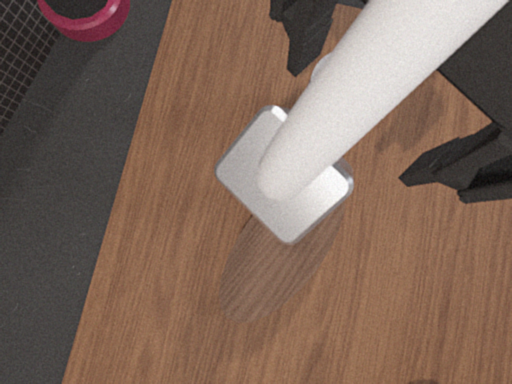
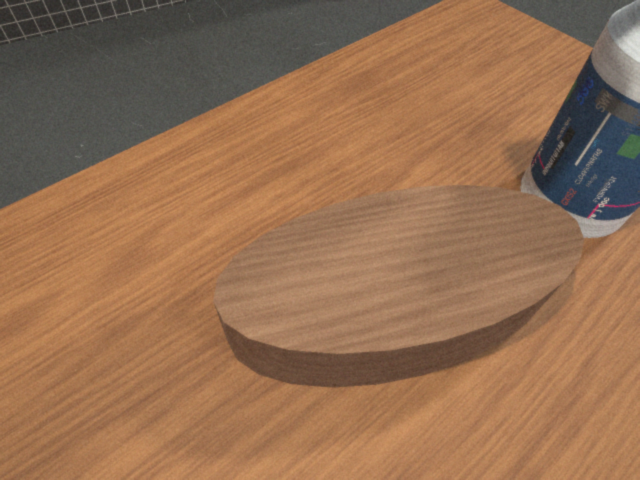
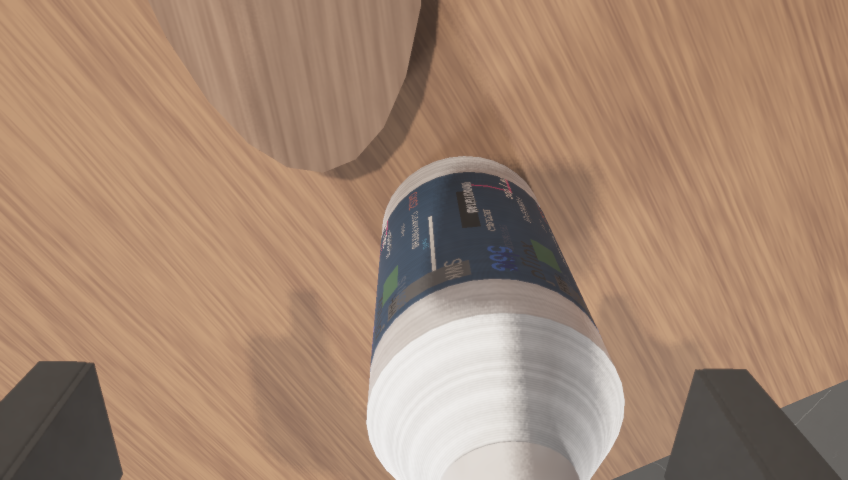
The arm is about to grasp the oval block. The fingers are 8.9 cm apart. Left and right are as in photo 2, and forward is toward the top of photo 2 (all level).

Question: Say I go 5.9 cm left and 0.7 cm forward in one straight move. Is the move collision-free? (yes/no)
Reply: yes
